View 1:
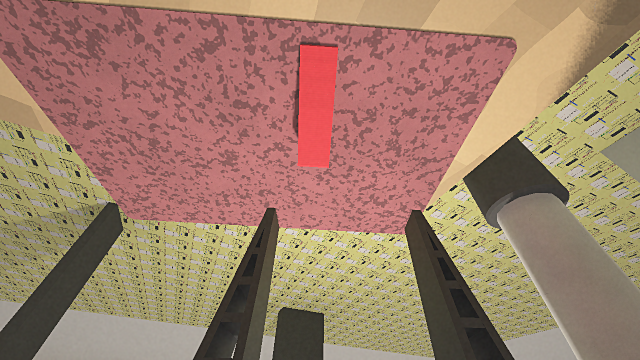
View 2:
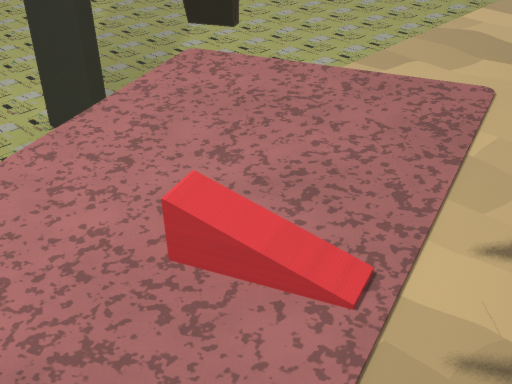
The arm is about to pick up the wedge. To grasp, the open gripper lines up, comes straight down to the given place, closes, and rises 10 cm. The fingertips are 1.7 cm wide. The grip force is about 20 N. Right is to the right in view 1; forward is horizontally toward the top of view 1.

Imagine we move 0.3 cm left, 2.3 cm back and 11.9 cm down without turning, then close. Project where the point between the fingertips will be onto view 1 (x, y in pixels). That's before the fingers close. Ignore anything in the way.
(331, 129)

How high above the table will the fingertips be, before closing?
2.0 cm

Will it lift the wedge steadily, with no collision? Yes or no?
Yes
